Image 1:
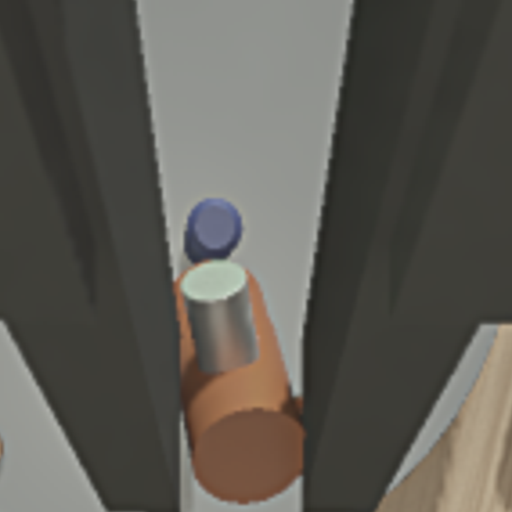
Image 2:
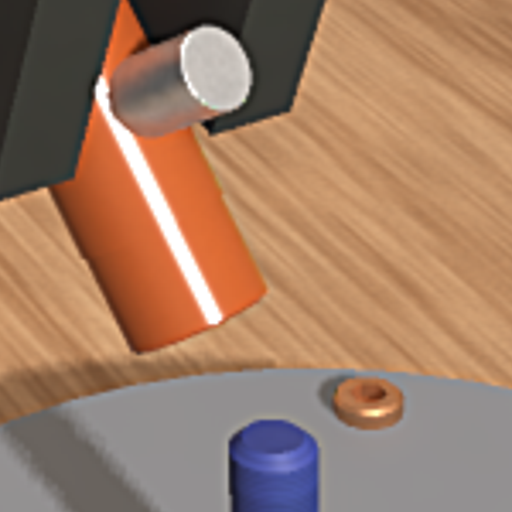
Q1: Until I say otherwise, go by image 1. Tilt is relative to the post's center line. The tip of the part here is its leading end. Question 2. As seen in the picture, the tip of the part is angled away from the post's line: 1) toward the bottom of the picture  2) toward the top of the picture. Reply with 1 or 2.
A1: 2

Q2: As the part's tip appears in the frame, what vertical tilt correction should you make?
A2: Tip tilted down

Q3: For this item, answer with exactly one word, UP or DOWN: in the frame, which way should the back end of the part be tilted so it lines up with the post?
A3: UP

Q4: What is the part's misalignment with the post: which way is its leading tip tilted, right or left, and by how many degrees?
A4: Left, 6 degrees

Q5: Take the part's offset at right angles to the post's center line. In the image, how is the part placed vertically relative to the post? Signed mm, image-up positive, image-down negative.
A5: -9.7 mm

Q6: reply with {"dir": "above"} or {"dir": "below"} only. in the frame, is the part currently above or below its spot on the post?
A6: {"dir": "below"}
